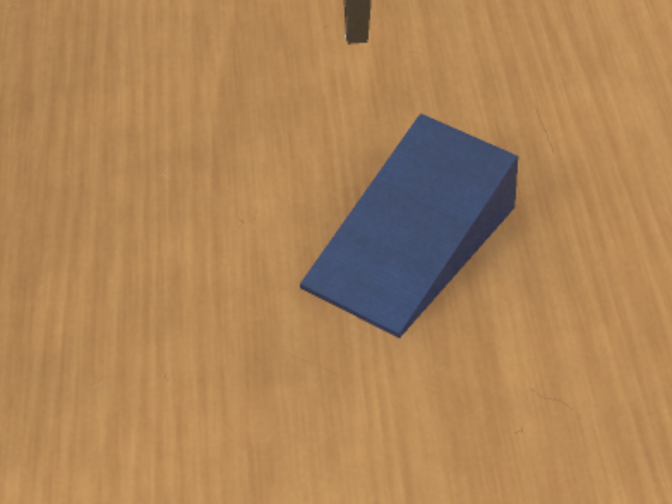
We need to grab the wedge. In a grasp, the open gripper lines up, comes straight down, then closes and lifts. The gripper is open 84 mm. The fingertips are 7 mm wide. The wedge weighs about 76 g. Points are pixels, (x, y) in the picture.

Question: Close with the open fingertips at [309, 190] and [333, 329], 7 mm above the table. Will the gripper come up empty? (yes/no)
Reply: yes
